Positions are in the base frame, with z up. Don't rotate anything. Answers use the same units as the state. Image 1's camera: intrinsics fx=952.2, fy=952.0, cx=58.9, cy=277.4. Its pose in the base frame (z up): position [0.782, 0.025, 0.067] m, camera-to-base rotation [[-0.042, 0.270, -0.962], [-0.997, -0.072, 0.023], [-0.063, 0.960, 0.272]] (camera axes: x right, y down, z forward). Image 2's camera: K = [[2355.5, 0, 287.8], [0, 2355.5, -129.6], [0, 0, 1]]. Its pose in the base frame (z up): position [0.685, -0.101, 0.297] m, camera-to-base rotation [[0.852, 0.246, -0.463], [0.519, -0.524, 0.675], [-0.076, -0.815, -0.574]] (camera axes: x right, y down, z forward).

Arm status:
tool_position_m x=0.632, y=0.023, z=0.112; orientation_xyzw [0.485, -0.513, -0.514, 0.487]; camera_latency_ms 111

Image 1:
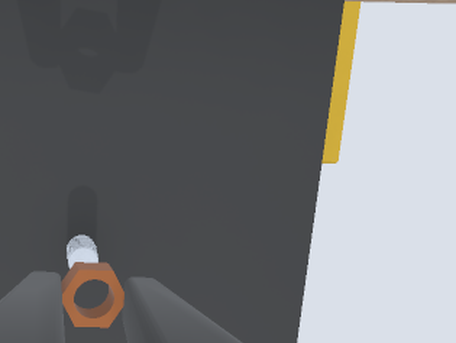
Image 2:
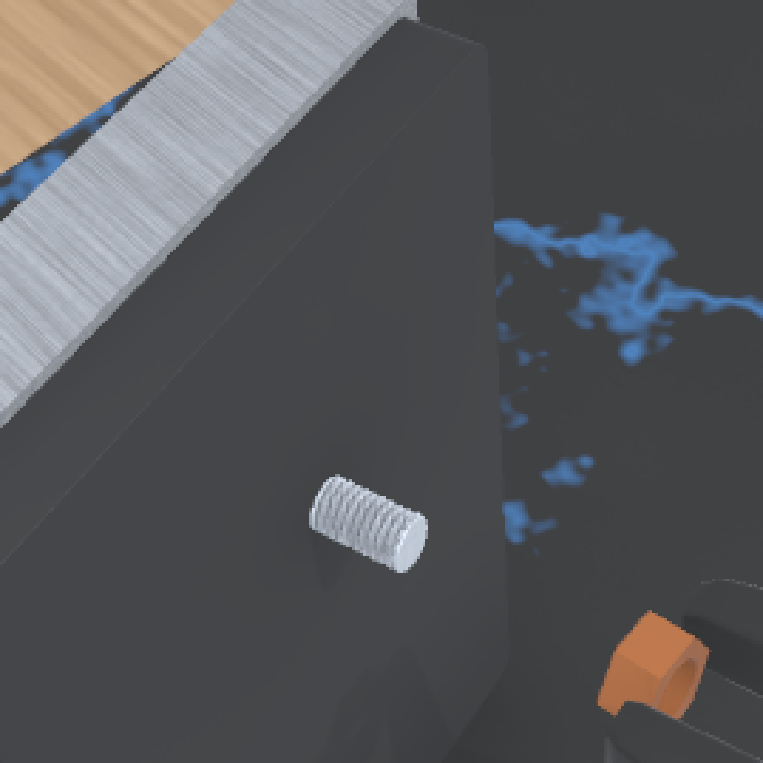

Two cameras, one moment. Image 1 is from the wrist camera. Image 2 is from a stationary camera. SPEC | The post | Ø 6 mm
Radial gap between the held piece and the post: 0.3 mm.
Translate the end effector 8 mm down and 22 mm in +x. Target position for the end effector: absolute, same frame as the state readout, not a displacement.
x=0.654, y=0.023, z=0.104
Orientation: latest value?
[0.485, -0.513, -0.514, 0.487]
